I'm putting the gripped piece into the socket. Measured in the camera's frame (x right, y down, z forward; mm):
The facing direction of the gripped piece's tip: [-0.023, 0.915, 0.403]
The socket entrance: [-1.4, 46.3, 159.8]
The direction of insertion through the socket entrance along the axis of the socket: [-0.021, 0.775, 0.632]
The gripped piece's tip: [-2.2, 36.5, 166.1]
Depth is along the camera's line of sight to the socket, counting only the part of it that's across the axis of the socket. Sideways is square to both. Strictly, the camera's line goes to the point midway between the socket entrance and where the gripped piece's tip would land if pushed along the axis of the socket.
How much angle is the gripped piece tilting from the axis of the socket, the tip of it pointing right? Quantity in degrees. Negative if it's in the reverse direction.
0
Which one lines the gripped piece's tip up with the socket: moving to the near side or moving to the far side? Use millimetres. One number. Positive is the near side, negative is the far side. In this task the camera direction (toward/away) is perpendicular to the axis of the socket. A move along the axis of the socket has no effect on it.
11.1
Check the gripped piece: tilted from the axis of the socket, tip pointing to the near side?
yes
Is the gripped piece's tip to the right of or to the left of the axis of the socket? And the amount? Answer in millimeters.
left, 1.0 mm
